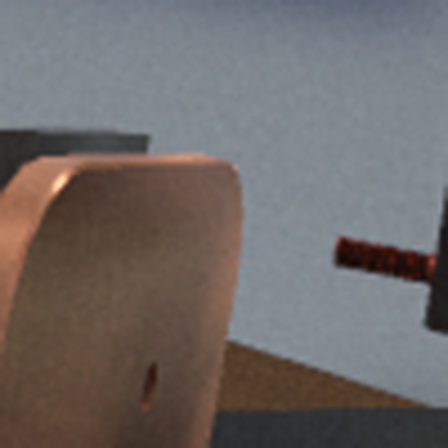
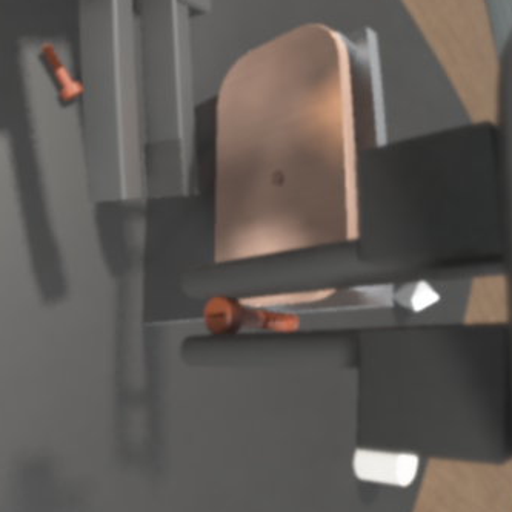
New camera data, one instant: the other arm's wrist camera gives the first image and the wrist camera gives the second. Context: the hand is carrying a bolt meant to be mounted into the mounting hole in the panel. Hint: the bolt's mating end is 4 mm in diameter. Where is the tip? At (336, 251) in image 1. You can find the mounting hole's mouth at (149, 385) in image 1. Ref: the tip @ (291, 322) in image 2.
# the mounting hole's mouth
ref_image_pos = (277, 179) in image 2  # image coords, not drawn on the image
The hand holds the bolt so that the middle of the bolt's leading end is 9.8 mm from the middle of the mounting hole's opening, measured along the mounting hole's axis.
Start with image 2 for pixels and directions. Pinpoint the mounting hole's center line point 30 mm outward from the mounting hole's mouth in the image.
(186, 148)

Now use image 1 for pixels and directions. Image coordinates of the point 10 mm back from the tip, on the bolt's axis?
(420, 267)

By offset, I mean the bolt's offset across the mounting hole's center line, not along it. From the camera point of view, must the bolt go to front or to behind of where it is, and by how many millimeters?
To front, 37.1 mm

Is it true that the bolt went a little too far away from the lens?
Yes

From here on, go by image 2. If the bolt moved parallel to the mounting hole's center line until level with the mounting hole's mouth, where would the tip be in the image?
(318, 325)

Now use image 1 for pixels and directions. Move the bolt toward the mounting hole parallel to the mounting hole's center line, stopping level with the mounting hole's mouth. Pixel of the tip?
(256, 235)

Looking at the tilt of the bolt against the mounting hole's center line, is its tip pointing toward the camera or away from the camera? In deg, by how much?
0 degrees

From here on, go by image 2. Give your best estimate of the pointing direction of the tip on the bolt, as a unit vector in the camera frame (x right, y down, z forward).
[0.73, 0.02, 0.68]

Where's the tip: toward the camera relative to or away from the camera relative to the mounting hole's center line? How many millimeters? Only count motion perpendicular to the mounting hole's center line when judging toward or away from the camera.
Toward, 25.0 mm

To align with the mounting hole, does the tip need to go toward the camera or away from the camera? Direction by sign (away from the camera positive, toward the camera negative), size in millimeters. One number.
25.0

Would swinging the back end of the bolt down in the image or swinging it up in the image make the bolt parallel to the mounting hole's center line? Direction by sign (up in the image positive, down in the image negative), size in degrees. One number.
0
